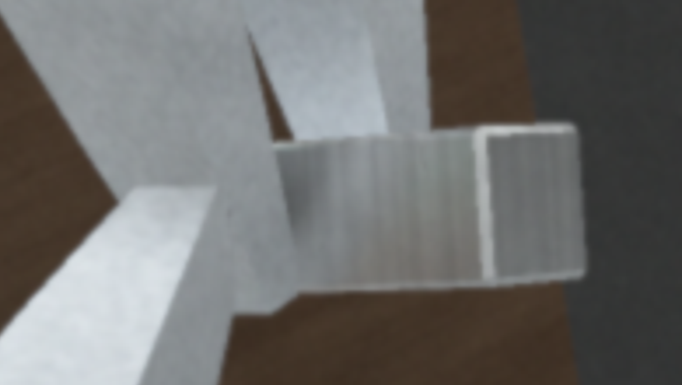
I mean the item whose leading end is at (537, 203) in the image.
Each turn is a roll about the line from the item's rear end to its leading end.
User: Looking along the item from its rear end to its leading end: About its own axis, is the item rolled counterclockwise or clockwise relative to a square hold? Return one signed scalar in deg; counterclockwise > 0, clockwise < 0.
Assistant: 21
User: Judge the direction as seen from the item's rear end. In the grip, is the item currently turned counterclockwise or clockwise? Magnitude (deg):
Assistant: counterclockwise, 21°
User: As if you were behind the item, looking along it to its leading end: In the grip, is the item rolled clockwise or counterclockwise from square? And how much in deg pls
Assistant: counterclockwise, 21°
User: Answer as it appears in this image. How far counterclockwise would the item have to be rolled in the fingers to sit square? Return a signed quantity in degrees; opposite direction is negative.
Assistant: 21
